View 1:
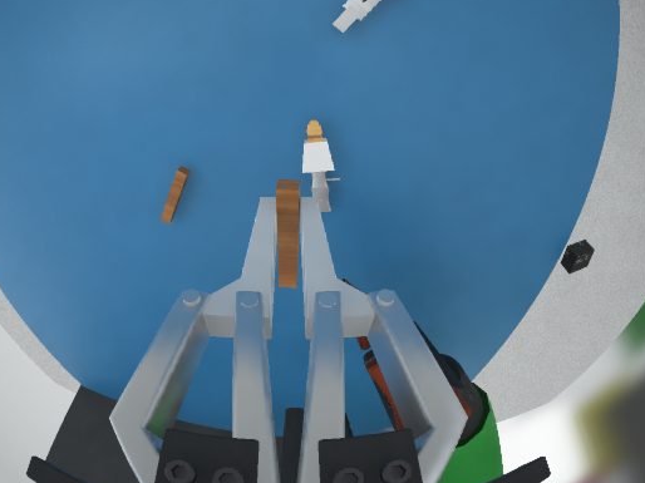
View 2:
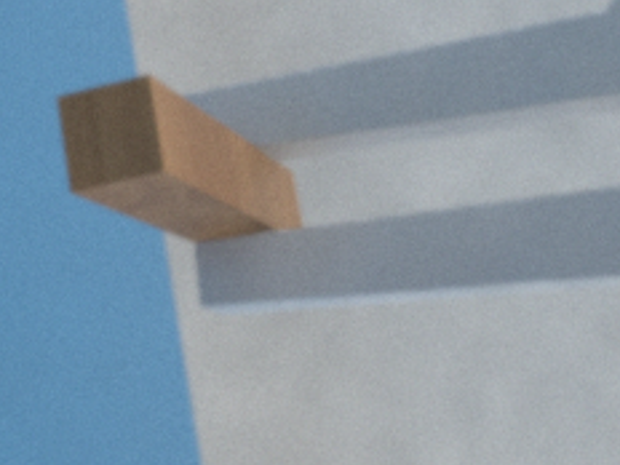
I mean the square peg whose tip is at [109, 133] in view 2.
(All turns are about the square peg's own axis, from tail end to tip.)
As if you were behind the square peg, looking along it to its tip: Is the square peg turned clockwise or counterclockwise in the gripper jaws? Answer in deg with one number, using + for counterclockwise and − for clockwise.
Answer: -4
